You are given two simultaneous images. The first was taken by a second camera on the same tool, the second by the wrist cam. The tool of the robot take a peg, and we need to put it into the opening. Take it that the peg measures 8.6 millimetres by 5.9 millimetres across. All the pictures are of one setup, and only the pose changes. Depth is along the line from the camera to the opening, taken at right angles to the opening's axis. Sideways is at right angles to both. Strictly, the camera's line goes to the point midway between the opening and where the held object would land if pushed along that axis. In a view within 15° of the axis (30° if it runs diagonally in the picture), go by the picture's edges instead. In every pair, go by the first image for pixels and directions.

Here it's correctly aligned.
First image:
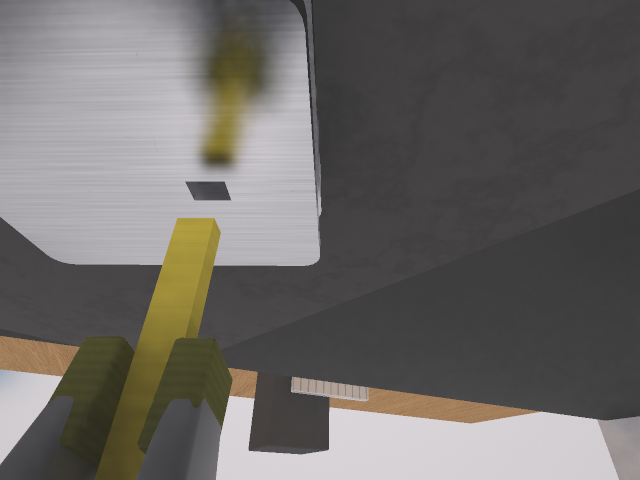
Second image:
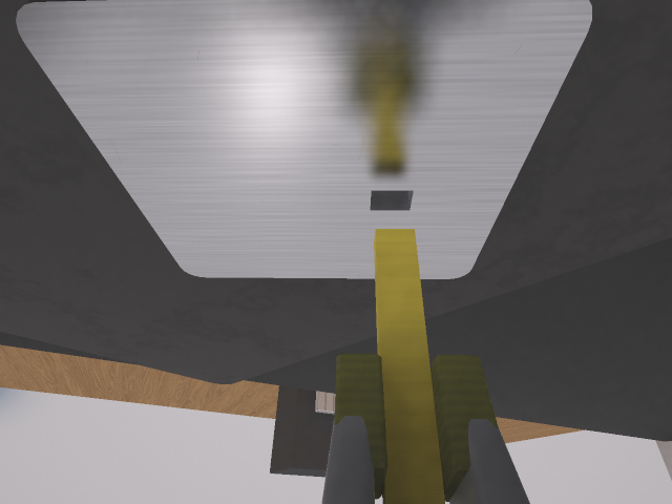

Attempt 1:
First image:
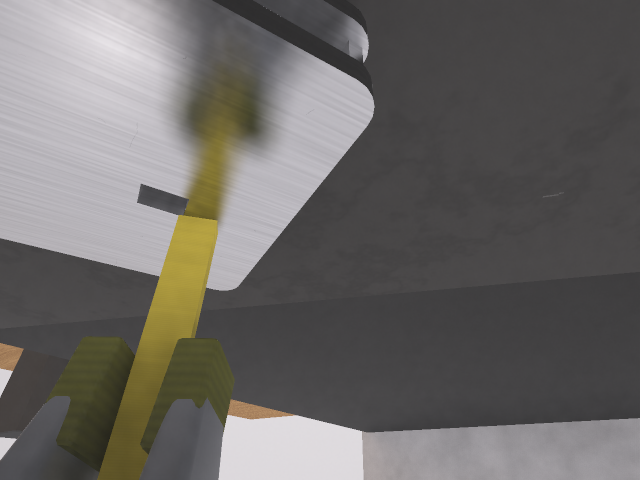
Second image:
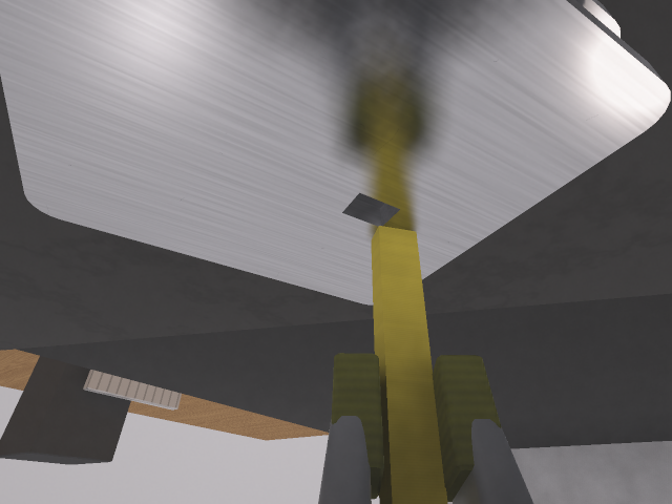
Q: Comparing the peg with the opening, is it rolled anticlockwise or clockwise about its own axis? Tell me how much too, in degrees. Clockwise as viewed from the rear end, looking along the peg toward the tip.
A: 16.0° anticlockwise
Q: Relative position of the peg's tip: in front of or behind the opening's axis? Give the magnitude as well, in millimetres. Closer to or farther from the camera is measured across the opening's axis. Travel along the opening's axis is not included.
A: 4.9 mm behind
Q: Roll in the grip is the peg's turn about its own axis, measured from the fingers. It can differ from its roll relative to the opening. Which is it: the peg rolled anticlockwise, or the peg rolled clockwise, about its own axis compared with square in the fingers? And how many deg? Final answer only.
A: 14.6° clockwise
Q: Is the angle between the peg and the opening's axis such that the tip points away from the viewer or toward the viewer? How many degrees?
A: 0.1° toward
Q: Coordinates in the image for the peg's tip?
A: (199, 225)
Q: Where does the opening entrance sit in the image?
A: (162, 201)
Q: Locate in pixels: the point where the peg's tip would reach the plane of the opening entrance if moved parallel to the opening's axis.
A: (199, 224)
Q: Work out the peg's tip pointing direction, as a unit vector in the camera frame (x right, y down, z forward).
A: [0.03, -0.83, 0.56]
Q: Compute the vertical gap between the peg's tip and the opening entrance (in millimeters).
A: 0.2

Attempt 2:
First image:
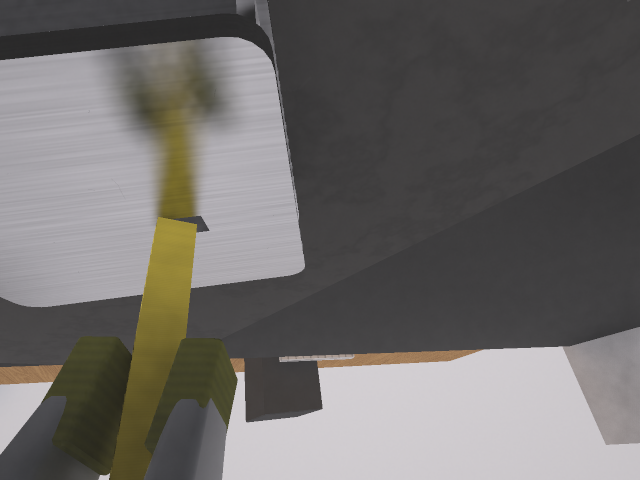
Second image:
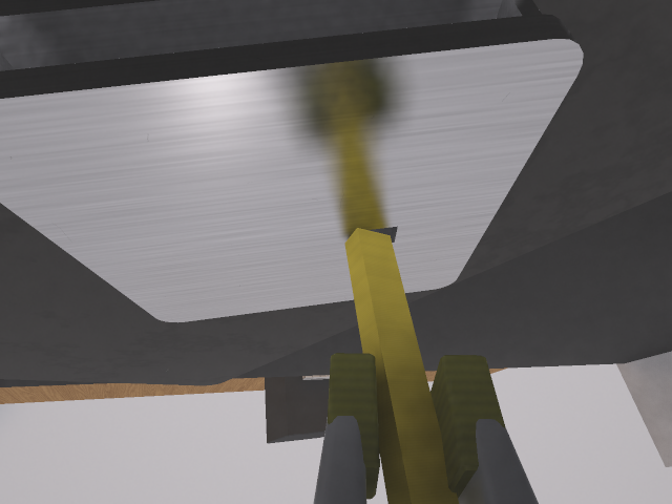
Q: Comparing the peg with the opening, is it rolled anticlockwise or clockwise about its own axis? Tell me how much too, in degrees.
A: 29.5° clockwise
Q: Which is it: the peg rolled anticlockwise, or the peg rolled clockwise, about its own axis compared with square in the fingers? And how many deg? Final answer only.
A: 28.9° clockwise
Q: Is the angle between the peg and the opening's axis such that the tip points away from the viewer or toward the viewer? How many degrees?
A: 6.2° away
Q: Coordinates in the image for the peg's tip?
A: (175, 228)
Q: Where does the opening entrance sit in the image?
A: (185, 226)
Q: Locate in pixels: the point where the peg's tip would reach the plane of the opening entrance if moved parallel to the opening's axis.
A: (175, 225)
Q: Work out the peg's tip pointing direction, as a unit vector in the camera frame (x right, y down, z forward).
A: [-0.12, -0.81, 0.58]
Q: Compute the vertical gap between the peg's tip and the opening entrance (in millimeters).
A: 0.7

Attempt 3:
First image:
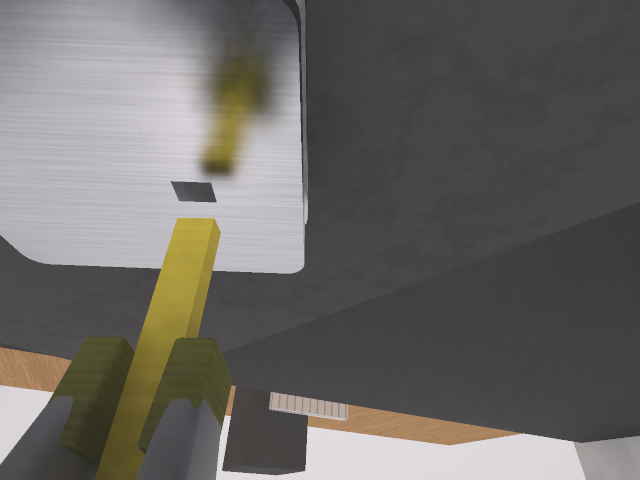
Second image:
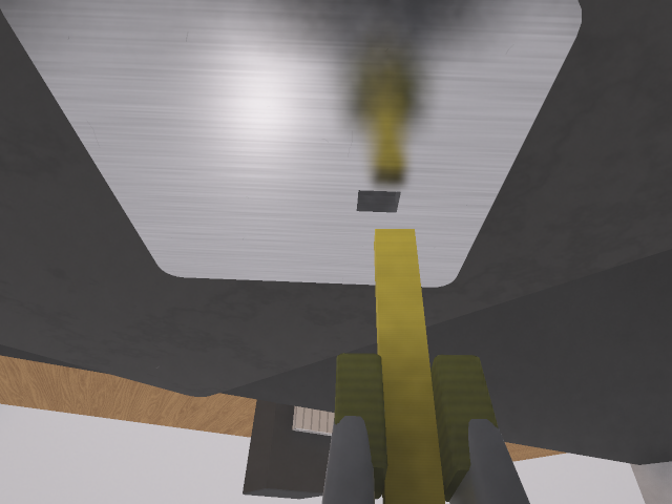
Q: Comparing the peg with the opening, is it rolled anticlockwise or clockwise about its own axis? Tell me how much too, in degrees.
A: 3.1° anticlockwise
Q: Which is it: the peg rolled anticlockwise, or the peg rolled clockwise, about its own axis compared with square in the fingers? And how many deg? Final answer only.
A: 0.0°
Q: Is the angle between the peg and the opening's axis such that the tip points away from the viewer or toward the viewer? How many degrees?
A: 2.2° toward
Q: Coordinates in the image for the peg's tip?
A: (199, 225)
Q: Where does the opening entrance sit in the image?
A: (194, 192)
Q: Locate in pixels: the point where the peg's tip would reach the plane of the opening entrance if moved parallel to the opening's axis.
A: (208, 195)
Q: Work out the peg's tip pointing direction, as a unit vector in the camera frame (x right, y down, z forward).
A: [0.03, -0.82, 0.56]
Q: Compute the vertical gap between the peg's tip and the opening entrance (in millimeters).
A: 9.7

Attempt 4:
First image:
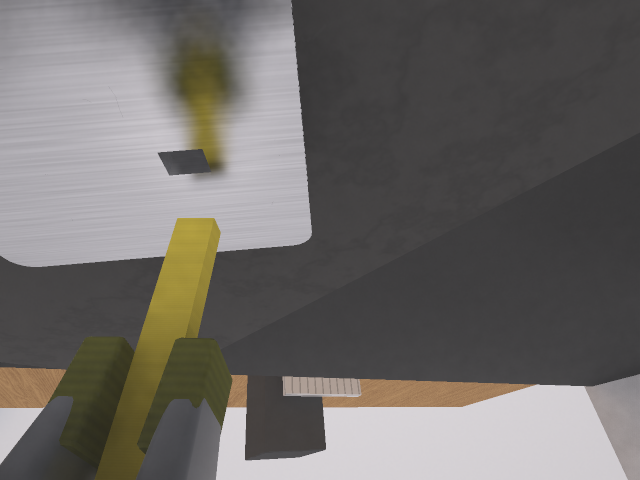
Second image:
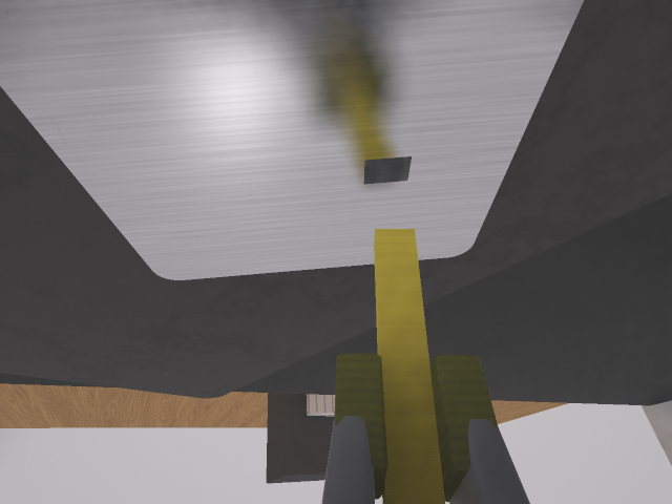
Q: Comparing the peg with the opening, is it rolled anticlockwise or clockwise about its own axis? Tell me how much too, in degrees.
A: 0.0°
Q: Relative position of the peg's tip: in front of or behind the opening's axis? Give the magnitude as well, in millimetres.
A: 9.9 mm behind
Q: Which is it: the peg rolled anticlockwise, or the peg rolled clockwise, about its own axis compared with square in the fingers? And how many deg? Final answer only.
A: 0.0°
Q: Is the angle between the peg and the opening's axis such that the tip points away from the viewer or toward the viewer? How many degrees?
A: 2.4° toward
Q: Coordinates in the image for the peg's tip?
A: (199, 225)
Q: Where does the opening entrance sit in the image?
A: (185, 162)
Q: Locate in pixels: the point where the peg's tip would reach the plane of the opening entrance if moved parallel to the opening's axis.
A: (203, 195)
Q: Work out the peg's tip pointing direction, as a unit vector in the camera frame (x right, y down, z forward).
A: [0.03, -0.82, 0.56]
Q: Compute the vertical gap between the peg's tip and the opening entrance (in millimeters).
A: 9.5

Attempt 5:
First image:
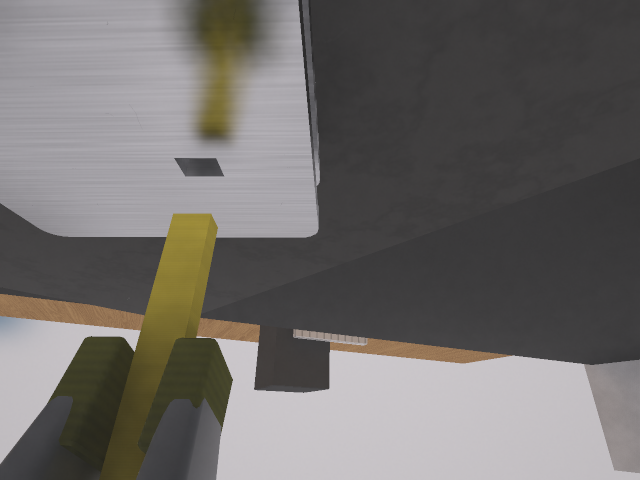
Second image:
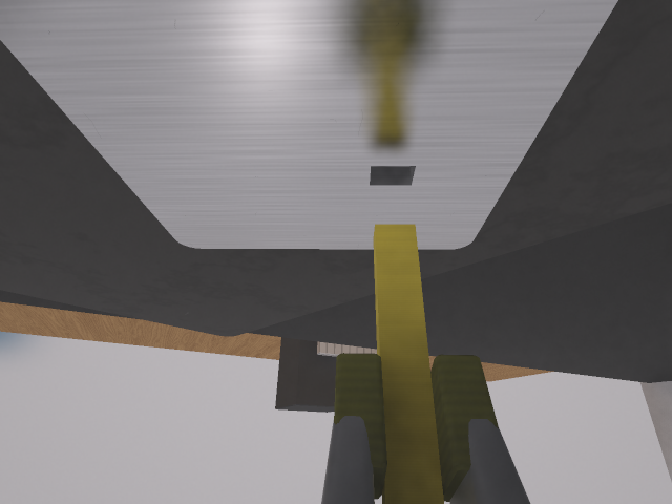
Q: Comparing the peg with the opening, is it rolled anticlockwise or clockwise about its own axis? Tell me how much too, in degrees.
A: 0.8° clockwise
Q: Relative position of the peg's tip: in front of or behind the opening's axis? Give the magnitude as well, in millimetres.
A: 3.0 mm behind
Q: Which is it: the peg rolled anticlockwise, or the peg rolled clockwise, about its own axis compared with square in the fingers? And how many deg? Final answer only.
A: 0.8° clockwise
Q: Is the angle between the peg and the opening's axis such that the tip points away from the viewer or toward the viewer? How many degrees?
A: 4.1° away
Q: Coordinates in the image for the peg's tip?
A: (196, 220)
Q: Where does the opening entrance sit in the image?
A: (200, 167)
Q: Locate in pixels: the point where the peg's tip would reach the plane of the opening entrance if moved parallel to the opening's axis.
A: (205, 175)
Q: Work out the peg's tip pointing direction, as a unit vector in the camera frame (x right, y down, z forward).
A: [0.02, -0.86, 0.51]
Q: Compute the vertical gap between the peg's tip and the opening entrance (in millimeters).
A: 12.7
